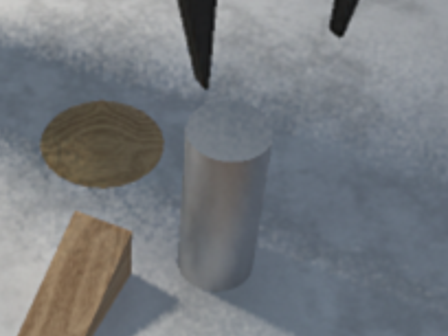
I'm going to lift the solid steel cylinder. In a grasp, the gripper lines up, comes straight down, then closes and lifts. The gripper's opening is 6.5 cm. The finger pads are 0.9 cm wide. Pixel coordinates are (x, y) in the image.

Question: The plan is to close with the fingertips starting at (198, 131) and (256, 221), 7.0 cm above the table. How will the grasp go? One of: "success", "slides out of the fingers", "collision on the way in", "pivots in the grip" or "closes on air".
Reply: success
